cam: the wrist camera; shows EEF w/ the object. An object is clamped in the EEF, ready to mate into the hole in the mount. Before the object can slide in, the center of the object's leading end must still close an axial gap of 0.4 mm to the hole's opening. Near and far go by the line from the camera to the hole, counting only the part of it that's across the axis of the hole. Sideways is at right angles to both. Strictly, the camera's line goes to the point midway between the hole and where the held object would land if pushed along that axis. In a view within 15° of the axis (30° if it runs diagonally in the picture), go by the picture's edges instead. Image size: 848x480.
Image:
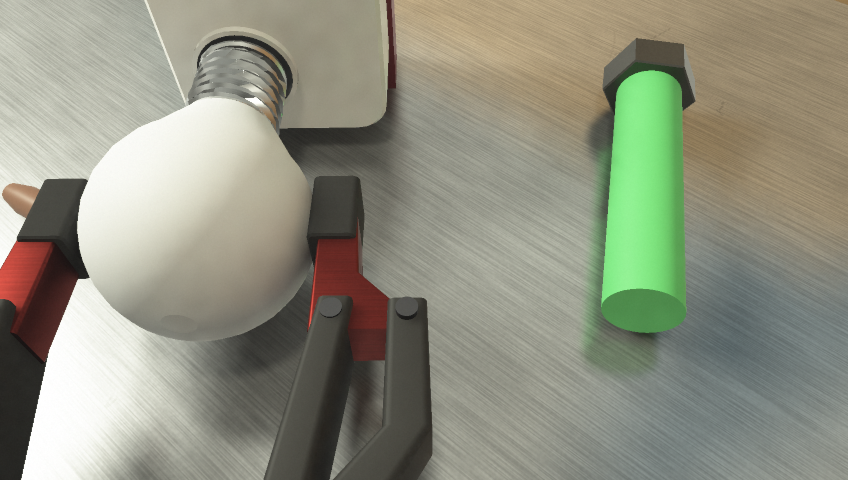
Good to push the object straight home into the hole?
Yes. It's lined up and straight, so guide it straight in.
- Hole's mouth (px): [245, 75]
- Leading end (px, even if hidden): [244, 75]
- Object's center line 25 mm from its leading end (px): [229, 133]
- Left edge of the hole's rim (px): [197, 60]
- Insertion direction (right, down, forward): [-0.01, -0.80, 0.60]
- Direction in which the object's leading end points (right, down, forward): [-0.01, -0.79, 0.62]
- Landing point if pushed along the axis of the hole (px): [244, 74]
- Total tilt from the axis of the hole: 1 degree
